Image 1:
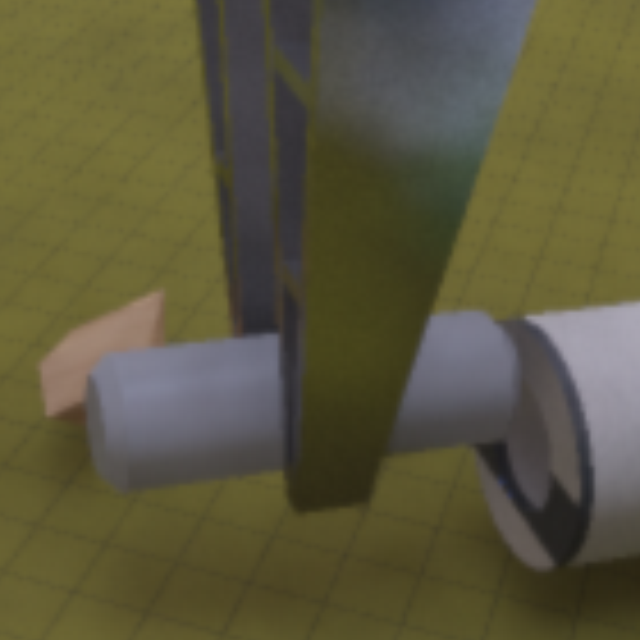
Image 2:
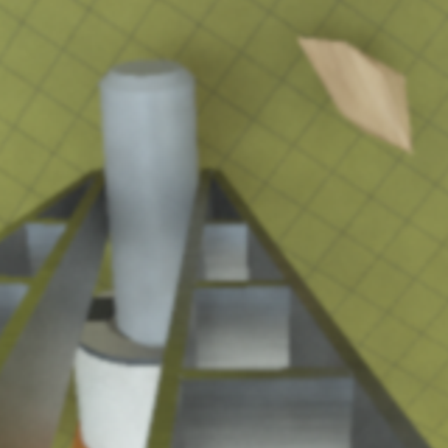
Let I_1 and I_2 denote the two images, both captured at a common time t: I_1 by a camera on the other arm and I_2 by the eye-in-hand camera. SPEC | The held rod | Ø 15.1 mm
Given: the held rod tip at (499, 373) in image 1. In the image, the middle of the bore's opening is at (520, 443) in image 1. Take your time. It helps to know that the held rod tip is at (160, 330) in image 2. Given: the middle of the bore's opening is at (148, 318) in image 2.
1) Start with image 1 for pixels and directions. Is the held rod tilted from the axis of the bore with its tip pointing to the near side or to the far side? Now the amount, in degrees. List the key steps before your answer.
Tip at (499, 373)
30 mm back along its center line: (250, 405)
If it were straight, that would be at (249, 406)
The difference has a component of 0.8 px to the near side
At about 2.26 px/mm, that's 0.8 / 2.26 = 0.4 mm
Its back end leans asin(0.4 / 30) = 1° that way, so its tip points to the far side
=> Far side, 1 deg
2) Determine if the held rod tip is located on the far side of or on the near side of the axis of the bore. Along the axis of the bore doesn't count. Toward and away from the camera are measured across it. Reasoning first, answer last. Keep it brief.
Image 1: tip at (499, 373), bore at (520, 443)
Image 2: tip at (160, 330), bore at (148, 318)
Let g be the gap along the axis, d the offset away from image 1's camera, and s the offset downward in image 1
s ≈ -8.2 mm
In image 1 it looks 0.9 mm out along the axis: 0.92 g + 0.4 d + 0.01 s = 0.9
In image 2 it looks 2.1 mm across the axis (right is positive): 0.86 d - 0.5 s = 2.1
Solving: g = 2.1 mm, d = -2.3 mm
=> Near side
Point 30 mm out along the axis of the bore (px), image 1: (272, 478)
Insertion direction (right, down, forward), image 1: [0.97, -0.09, 0.22]
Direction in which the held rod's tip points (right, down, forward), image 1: [0.97, -0.09, 0.24]
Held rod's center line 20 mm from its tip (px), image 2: (154, 226)
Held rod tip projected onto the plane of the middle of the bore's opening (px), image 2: (161, 340)
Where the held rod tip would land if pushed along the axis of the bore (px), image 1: (516, 371)
